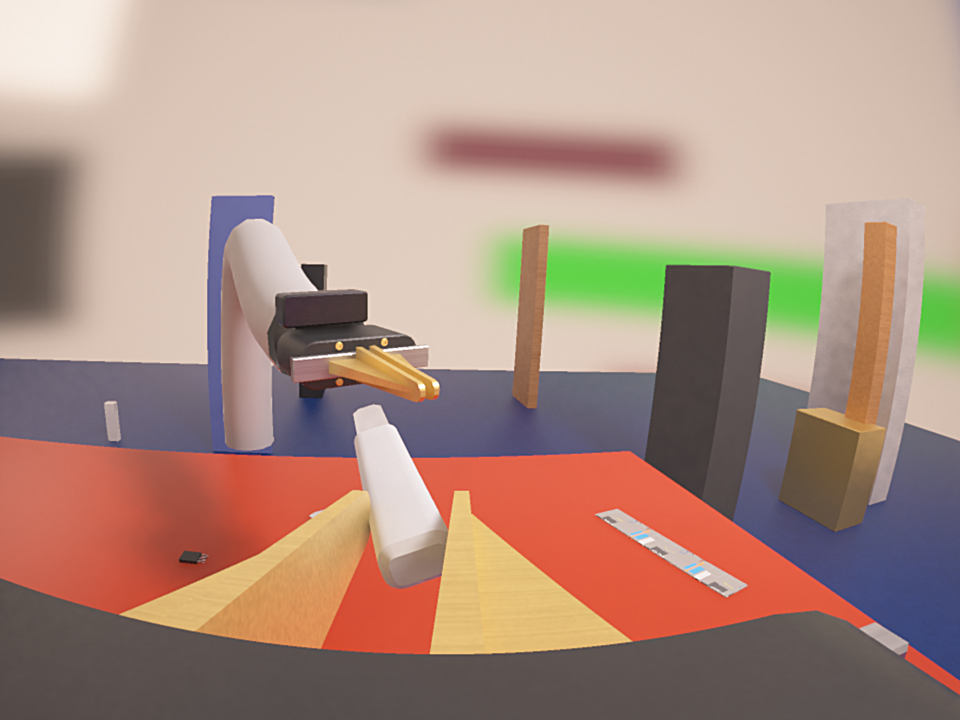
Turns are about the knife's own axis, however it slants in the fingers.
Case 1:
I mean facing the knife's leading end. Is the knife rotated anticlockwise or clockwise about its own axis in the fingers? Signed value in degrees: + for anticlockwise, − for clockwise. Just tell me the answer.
-13.9

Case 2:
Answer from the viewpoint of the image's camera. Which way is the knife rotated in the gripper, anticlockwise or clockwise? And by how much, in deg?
13.9° anticlockwise
